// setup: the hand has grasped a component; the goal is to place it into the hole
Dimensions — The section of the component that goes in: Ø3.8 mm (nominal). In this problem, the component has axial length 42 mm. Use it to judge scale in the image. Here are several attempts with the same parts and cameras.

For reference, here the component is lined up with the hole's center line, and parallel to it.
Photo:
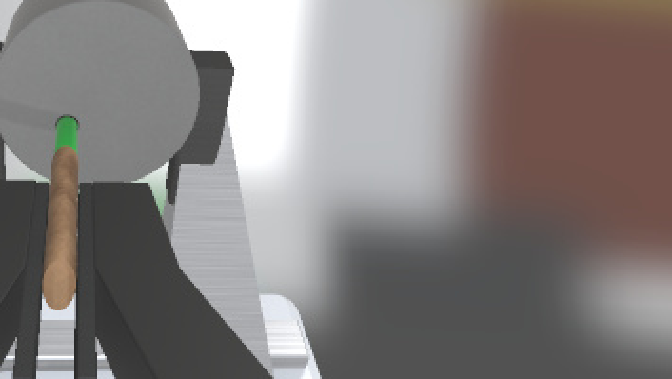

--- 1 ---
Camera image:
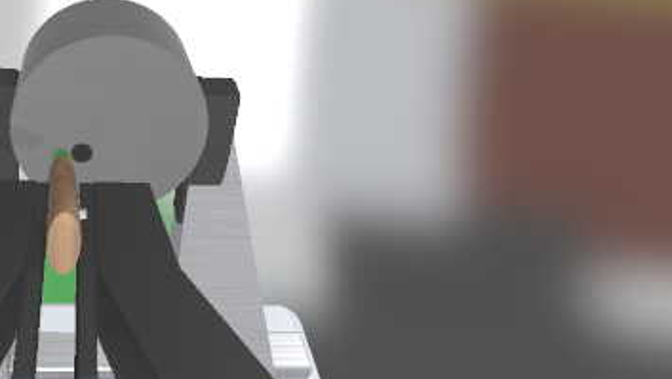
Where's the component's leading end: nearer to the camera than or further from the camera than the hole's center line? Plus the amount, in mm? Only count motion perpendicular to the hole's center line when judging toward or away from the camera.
Nearer, 1 mm
